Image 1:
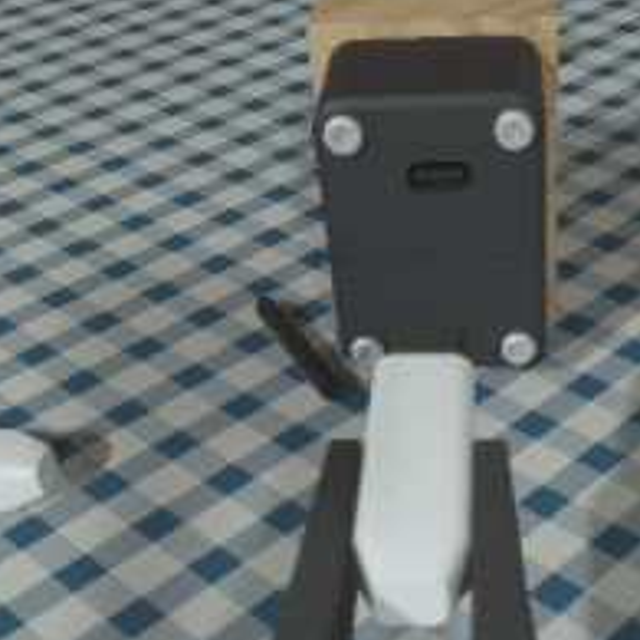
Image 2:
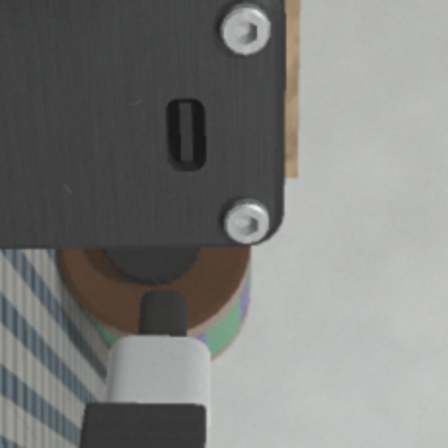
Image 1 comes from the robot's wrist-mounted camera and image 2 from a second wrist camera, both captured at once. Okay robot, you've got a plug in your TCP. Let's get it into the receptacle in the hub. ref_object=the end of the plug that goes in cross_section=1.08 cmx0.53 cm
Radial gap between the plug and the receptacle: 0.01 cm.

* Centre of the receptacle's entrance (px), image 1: [438, 177]
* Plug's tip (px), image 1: [428, 340]
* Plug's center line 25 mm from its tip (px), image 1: [420, 449]
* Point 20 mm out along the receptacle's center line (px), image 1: [434, 233]
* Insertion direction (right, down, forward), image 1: [0.00, -0.65, 0.76]
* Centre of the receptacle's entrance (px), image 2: [186, 135]
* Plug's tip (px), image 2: [164, 328]
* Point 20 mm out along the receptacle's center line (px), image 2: [182, 205]
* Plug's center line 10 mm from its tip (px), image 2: [160, 378]
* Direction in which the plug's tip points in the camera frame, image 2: [0.00, -0.65, 0.76]
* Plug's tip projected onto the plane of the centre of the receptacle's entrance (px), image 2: [176, 134]
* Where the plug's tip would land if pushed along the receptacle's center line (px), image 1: [438, 184]
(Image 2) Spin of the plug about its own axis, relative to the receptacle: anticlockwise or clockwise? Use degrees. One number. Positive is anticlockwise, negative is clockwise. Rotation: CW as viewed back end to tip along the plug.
-2
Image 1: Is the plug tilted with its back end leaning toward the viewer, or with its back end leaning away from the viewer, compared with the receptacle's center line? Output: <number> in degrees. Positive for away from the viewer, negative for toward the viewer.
0
